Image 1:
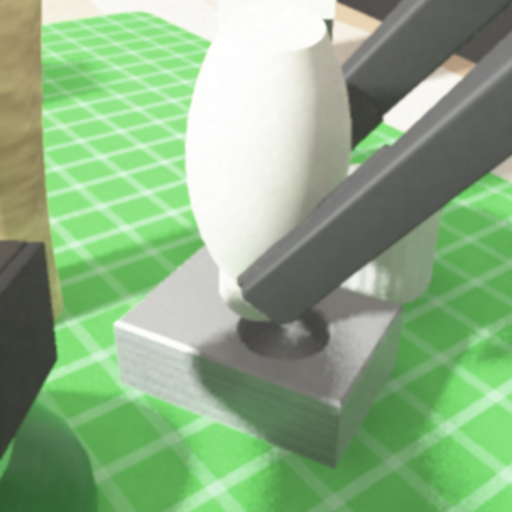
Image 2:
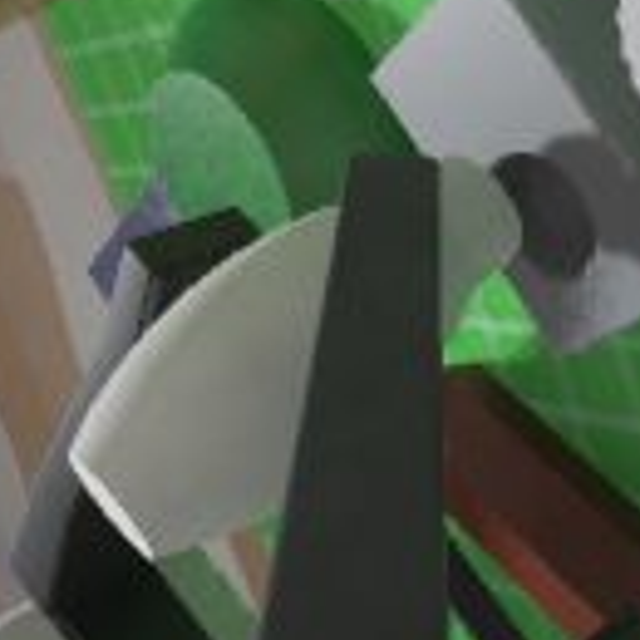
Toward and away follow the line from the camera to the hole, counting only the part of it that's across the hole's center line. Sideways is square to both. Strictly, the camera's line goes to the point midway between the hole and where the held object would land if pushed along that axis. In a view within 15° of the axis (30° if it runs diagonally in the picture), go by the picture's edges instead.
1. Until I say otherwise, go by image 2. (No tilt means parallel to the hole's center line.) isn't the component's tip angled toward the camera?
yes
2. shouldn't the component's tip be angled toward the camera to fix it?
no
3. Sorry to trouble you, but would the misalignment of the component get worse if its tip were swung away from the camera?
No
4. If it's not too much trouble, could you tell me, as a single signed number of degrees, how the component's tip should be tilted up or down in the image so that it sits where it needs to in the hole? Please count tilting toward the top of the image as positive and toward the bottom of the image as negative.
-8°
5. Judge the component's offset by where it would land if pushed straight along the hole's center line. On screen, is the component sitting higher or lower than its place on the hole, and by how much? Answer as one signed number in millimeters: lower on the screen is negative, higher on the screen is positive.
+5.9 mm
